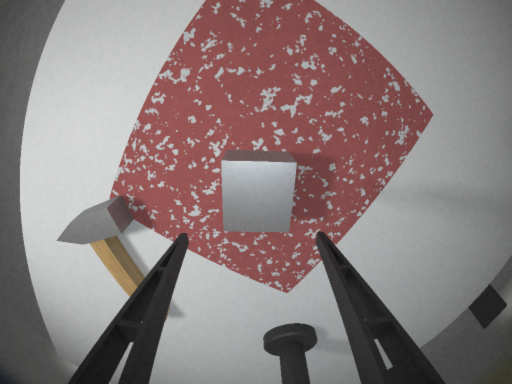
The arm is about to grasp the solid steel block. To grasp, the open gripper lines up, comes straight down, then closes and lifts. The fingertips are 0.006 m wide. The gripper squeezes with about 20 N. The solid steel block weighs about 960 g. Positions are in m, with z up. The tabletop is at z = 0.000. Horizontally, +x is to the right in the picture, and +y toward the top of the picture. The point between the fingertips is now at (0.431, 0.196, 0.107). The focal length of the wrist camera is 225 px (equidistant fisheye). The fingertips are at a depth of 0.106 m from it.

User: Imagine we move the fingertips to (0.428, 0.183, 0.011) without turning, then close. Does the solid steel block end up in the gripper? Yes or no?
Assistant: No

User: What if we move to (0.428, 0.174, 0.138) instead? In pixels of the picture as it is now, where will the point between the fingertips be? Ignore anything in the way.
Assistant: (245, 317)

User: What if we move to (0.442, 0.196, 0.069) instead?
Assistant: (268, 203)
